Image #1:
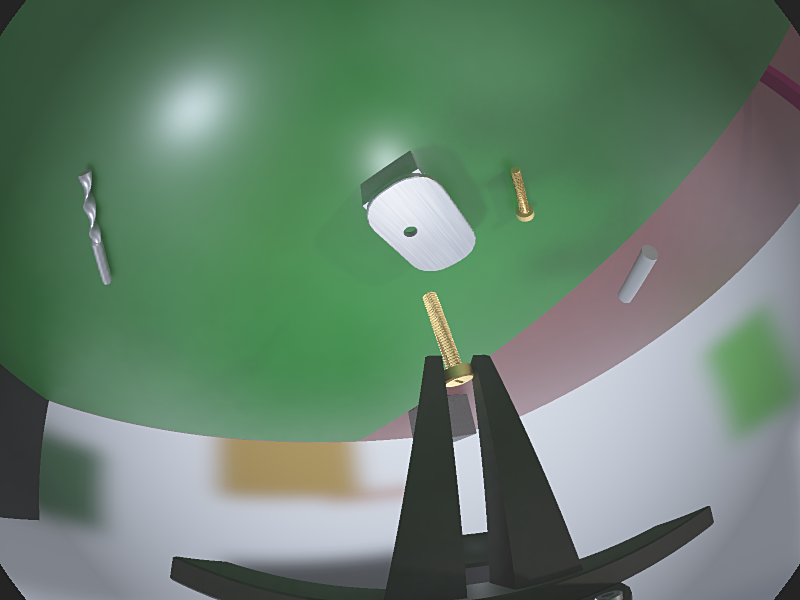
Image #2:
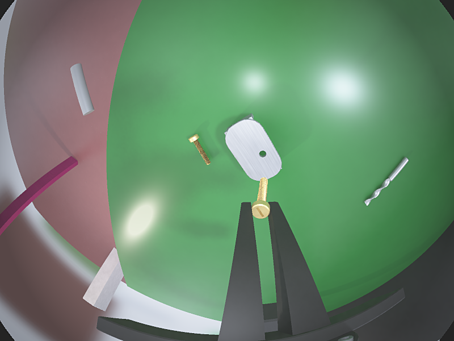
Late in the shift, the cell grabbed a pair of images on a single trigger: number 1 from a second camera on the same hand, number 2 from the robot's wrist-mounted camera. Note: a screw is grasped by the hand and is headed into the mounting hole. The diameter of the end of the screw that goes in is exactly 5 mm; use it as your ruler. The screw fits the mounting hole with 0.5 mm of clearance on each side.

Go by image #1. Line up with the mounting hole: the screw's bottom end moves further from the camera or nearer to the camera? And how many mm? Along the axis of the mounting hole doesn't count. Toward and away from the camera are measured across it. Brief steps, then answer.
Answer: Image #1: leading end at (429, 295), mounting hole at (410, 231)
Image #2: leading end at (263, 180), mounting hole at (262, 154)
Let g be the gap along the axis, d the offset away from image #1's camera, and s the offset to the right in image #1
s ≈ 0.6 mm
In image #1 it looks 22.0 mm out along the axis: 0.68 g + 0.73 d = 22.0
In image #2 it looks 16.8 mm out along the axis: 0.41 g - 0.91 d + 0.05 s = 16.8
Solving: g = 35.1 mm, d = -2.6 mm
Answer: 2.6 mm further

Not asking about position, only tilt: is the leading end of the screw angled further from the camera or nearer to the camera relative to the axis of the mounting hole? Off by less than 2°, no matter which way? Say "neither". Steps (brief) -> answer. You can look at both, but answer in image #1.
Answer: If it were straight, the screw would be seen about 56° from end-on
It's seen about 59° from end-on
Its rear end leans 59 - 56 = 3° further from the camera, so its leading end points nearer to the camera
Answer: Nearer

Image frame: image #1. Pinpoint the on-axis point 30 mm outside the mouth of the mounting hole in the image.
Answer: (425, 288)

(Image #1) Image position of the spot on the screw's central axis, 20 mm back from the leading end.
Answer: (448, 349)

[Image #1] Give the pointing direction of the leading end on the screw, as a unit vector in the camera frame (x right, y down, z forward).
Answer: [-0.24, -0.81, 0.53]

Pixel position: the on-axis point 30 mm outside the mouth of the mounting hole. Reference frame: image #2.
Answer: (264, 172)

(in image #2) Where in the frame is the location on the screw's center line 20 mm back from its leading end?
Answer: (261, 199)

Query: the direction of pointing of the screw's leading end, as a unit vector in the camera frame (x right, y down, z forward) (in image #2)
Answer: [0.24, -0.46, 0.86]

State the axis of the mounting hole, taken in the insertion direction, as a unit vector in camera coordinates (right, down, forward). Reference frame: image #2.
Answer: [0.16, -0.49, 0.85]

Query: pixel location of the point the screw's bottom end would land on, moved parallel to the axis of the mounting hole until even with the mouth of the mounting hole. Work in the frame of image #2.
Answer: (262, 157)

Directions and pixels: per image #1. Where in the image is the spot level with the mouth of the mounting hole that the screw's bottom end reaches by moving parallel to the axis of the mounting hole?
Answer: (410, 226)
